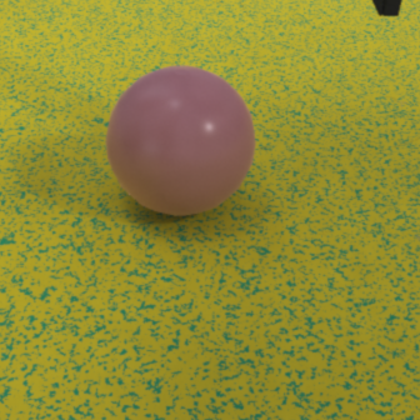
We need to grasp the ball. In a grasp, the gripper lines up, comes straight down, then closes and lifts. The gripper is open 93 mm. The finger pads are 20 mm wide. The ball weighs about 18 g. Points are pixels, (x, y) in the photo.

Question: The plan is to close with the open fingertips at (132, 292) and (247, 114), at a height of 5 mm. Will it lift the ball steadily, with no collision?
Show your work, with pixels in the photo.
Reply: Way in: clear.
The fingers overlap it by 33 mm from their tips.
Width at the pads: 37 mm
Once gripped, the pads press on it head-on.
Weight: about 18 g
Center of mass: (181, 140), 5 mm horizontally from the middle of where it's gripped
The pads can hold that.
Answer: Yes.
